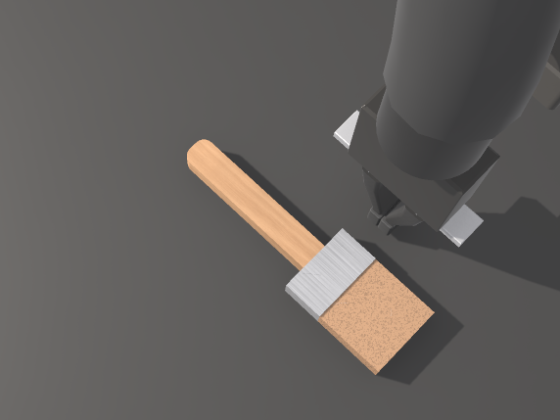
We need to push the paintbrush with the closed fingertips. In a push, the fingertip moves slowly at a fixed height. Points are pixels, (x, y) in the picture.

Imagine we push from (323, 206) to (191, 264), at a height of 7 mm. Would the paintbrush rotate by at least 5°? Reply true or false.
true
